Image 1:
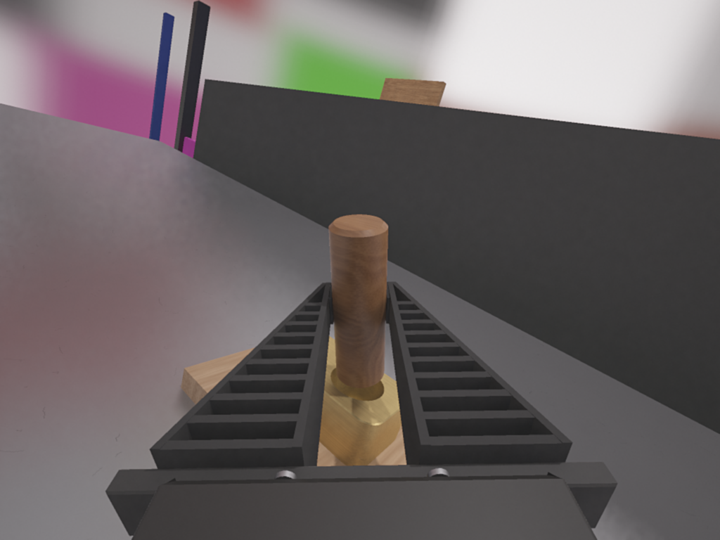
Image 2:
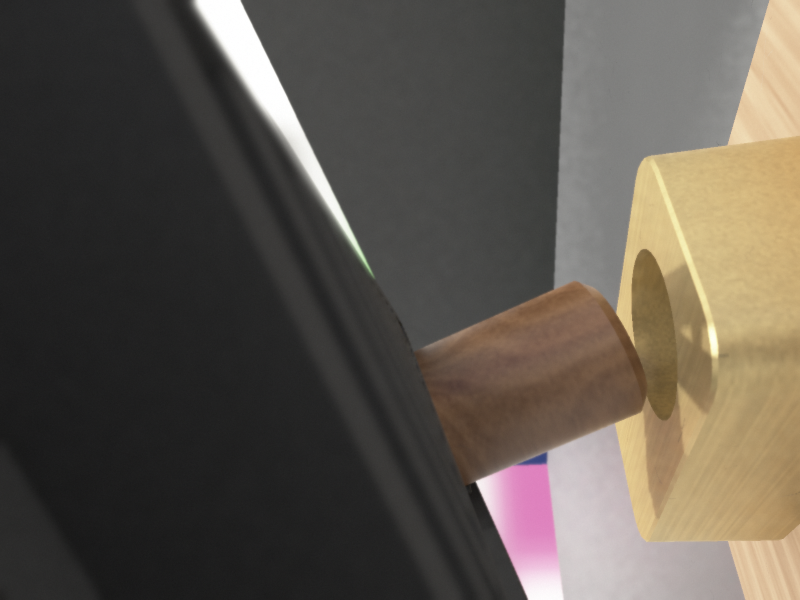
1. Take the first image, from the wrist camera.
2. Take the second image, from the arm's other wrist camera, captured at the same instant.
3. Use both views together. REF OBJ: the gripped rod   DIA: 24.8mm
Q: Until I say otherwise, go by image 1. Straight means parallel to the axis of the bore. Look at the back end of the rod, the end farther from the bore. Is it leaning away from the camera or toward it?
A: Toward it
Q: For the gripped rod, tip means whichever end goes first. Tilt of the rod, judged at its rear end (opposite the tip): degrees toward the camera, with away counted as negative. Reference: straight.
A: 13°
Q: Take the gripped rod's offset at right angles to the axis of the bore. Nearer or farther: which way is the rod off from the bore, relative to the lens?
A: Nearer
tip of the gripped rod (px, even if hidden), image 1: [360, 373]
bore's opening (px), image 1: [357, 381]
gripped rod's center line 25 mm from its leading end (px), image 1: [359, 333]
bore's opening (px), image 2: [651, 333]
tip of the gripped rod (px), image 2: [614, 341]
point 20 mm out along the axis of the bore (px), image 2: [533, 343]
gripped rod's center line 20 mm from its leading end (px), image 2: [508, 387]
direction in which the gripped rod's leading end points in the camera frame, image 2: [0.91, -0.41, -0.09]
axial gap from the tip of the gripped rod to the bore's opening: 6.3 mm
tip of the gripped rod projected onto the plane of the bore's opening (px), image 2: [653, 338]
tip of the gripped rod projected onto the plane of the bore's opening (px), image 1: [357, 383]
